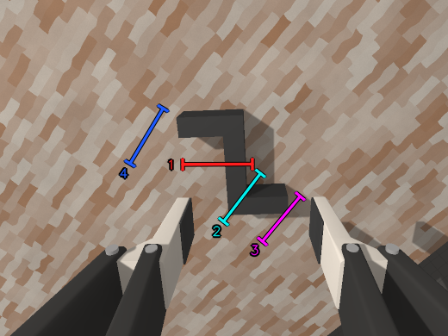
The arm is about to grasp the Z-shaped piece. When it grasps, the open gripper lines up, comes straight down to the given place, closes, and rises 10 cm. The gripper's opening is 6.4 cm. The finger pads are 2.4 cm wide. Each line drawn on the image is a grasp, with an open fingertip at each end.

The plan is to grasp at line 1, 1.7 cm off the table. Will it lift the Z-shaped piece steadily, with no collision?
Yes.
